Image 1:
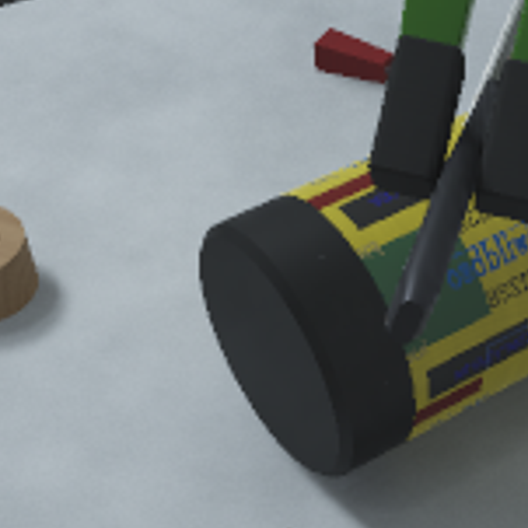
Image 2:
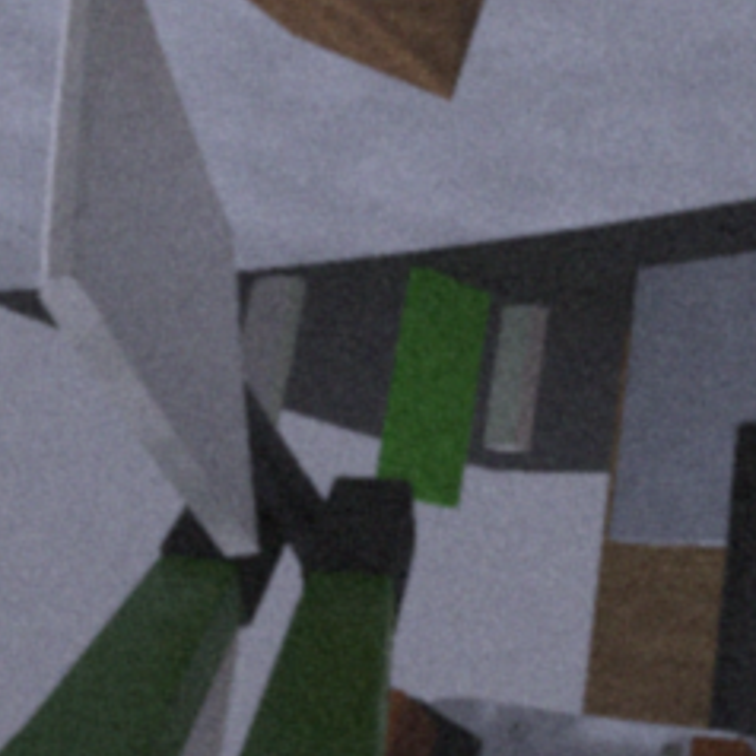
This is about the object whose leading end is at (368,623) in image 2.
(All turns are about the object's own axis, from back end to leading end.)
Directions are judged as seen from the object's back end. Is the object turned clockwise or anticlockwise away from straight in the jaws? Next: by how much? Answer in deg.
13° anticlockwise
